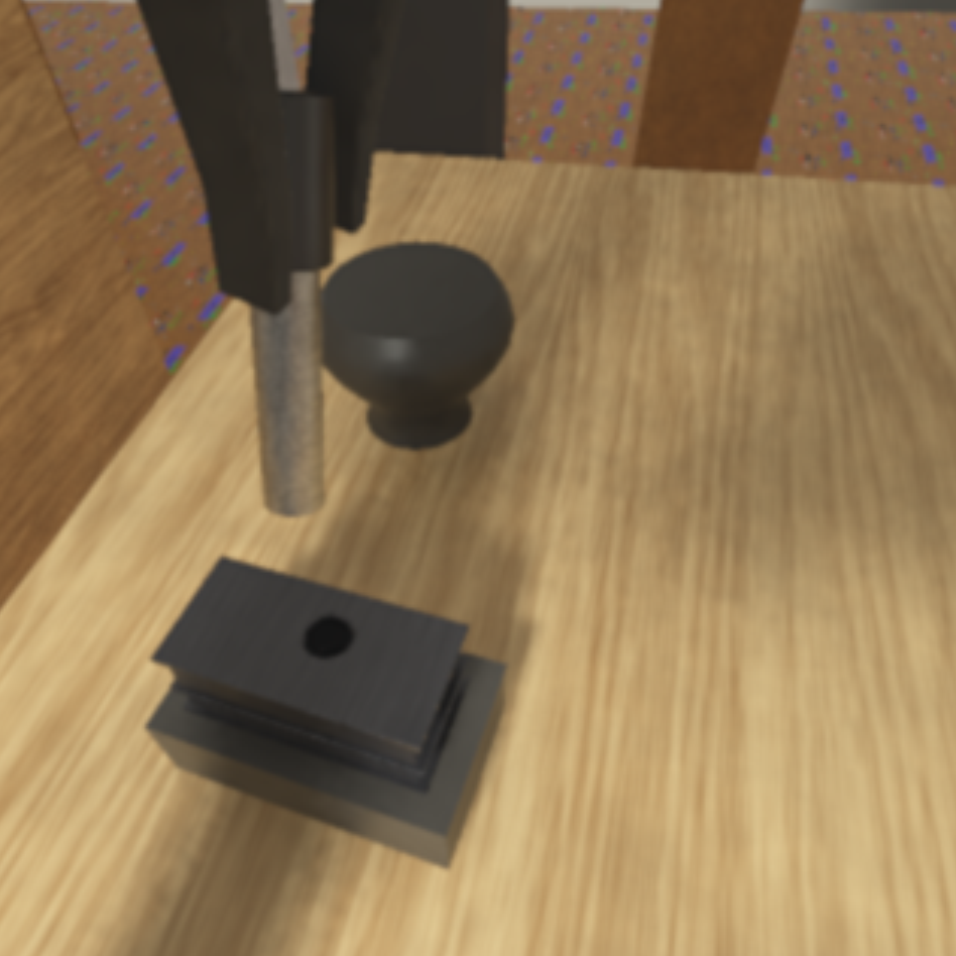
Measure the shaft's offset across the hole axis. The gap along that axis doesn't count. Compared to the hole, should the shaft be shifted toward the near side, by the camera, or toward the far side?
Toward the far side, 12 mm.

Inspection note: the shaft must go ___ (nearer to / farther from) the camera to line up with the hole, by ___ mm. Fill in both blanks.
Farther from, 12 mm

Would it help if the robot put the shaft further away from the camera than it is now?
Yes

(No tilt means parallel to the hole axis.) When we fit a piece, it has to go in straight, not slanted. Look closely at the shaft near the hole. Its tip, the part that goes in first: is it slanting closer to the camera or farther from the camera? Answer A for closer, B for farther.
A

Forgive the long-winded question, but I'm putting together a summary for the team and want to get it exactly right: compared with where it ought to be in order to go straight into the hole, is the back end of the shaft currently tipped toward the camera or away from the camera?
Away

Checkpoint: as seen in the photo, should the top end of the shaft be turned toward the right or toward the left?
left
